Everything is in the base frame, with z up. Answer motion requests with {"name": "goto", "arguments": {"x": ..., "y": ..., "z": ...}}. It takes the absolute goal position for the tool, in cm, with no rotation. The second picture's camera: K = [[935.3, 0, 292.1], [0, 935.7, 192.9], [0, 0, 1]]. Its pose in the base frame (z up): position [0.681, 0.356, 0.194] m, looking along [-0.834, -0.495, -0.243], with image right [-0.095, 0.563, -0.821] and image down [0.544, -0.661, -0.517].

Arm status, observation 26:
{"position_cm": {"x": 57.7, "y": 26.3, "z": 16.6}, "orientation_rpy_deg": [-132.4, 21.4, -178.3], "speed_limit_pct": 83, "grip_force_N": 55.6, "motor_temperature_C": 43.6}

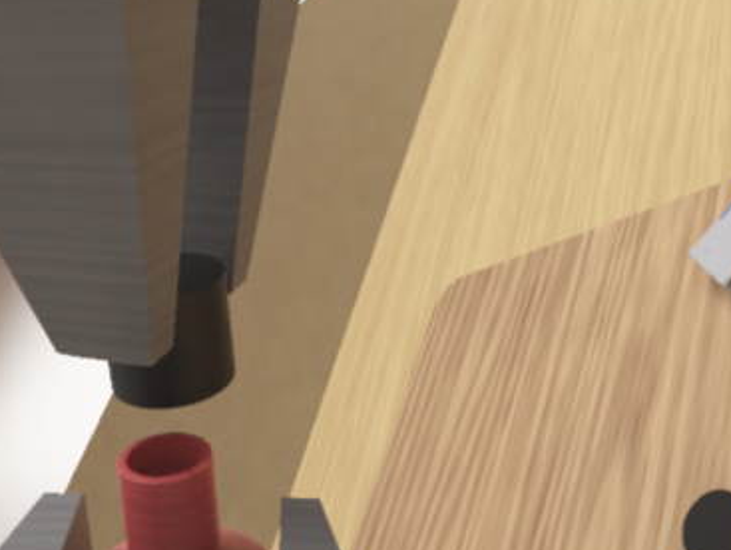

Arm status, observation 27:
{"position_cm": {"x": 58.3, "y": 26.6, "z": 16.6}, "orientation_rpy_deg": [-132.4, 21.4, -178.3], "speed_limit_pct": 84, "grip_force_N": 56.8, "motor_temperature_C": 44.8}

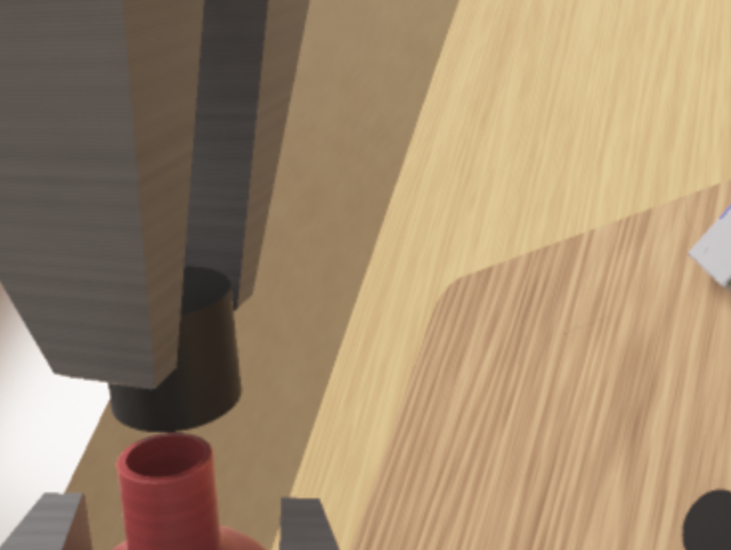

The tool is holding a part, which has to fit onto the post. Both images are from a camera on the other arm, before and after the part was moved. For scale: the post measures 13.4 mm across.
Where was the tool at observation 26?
{"x": 57.7, "y": 26.3, "z": 16.6}

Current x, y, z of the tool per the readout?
{"x": 58.3, "y": 26.6, "z": 16.6}

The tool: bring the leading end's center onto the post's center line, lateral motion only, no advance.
{"name": "goto", "arguments": {"x": 58.9, "y": 26.7, "z": 16.8}}

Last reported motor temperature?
44.8 C
